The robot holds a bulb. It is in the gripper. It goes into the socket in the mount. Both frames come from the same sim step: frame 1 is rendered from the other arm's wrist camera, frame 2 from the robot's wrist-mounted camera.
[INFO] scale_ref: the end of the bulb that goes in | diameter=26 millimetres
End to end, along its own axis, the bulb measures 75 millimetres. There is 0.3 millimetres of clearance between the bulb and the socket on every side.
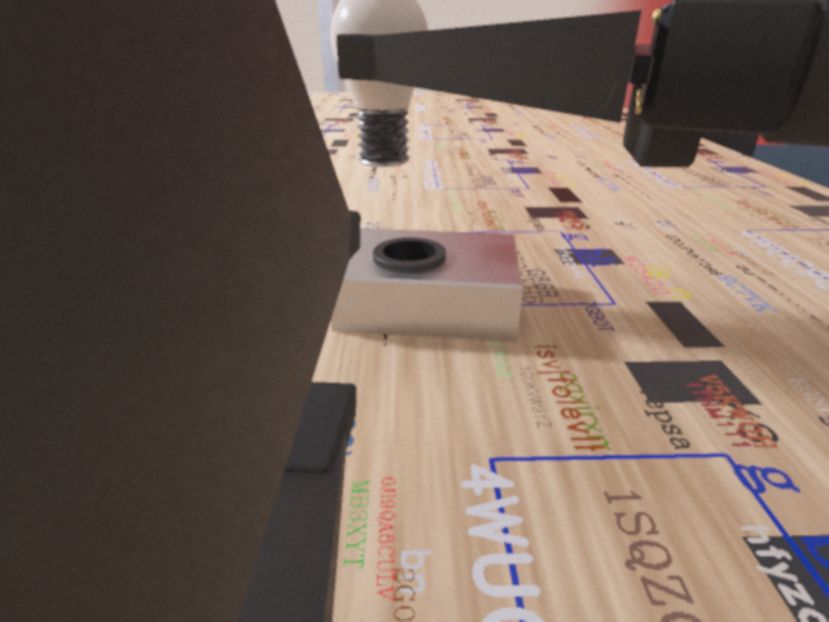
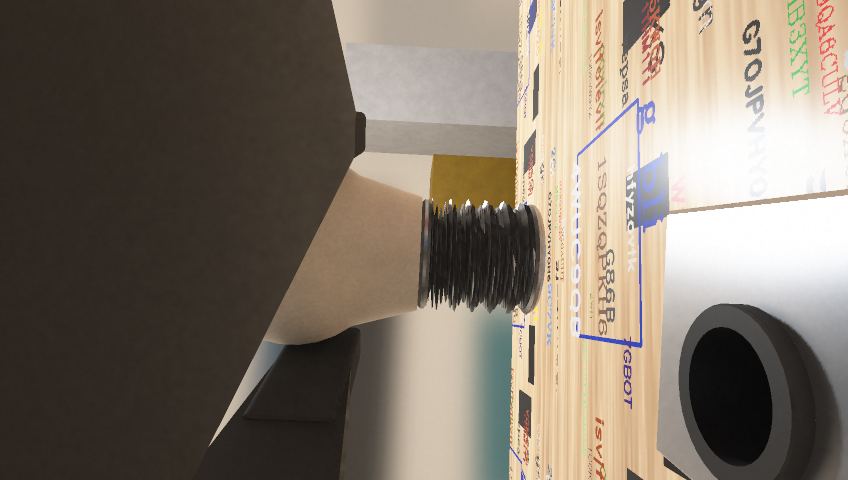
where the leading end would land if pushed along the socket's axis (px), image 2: (688, 266)
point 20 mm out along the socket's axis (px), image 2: (626, 389)
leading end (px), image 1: (384, 161)
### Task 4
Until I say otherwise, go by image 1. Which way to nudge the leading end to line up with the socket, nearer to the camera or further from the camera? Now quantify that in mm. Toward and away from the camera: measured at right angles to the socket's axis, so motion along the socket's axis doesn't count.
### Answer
26.9 mm nearer
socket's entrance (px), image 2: (725, 394)
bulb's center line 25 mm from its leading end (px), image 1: (382, 107)
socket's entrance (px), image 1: (409, 250)
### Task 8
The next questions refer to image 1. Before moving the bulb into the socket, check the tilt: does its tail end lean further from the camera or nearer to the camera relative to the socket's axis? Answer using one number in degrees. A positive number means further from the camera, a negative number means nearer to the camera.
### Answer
0.0
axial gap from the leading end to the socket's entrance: 36.4 mm
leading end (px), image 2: (532, 258)
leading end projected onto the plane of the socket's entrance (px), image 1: (386, 231)
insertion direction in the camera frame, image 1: [0.00, 0.87, 0.50]
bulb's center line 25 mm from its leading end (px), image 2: (423, 253)
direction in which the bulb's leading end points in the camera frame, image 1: [0.00, 0.87, 0.50]
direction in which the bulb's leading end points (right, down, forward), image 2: [1.00, 0.05, 0.02]
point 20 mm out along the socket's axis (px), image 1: (409, 210)
